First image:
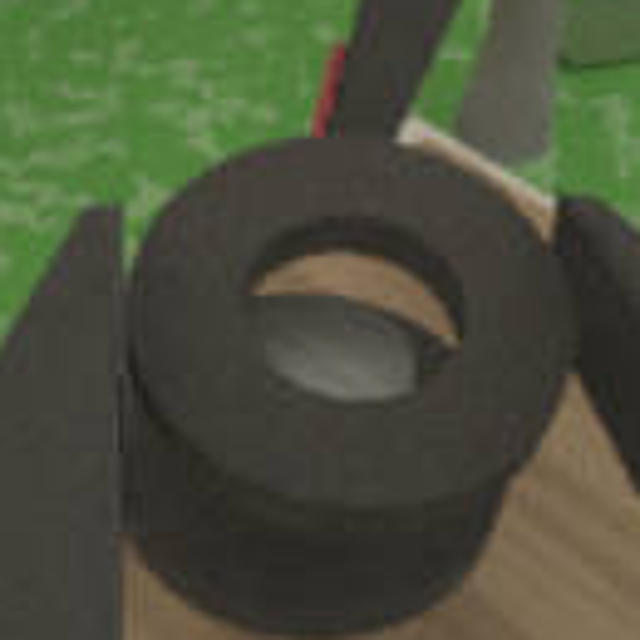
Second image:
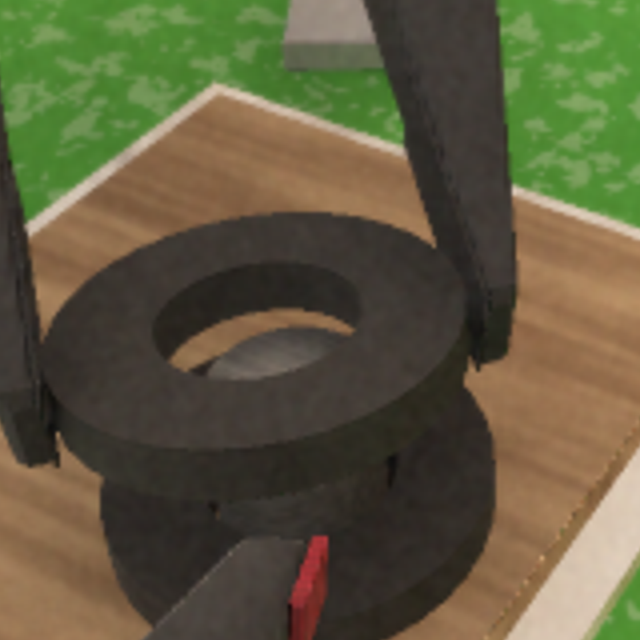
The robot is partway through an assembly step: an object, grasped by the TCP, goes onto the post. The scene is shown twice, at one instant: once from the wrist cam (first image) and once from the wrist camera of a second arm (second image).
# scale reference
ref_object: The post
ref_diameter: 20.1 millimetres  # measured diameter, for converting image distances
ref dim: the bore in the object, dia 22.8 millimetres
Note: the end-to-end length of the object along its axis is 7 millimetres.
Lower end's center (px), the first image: (347, 340)
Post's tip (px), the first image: (320, 360)
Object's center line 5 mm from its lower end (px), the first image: (352, 312)
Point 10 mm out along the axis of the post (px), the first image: (329, 294)
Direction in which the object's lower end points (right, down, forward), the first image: [0.01, 0.59, 0.81]
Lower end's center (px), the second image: (265, 367)
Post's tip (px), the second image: (290, 386)
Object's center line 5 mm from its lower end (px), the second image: (260, 330)
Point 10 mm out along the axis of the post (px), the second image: (282, 320)
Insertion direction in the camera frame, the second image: [-0.03, 0.82, 0.57]
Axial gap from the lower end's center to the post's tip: 3 mm
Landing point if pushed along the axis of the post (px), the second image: (268, 389)
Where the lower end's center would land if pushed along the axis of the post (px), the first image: (343, 362)
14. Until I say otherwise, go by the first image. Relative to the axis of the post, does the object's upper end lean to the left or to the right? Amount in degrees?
1° right
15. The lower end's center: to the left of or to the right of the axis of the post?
Right
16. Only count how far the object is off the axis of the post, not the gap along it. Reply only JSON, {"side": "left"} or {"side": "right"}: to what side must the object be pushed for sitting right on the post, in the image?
{"side": "left"}
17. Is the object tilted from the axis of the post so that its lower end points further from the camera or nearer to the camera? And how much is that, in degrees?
8° further
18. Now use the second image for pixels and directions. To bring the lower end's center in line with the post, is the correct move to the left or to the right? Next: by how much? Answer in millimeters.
2 mm right
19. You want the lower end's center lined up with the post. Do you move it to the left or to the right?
Right
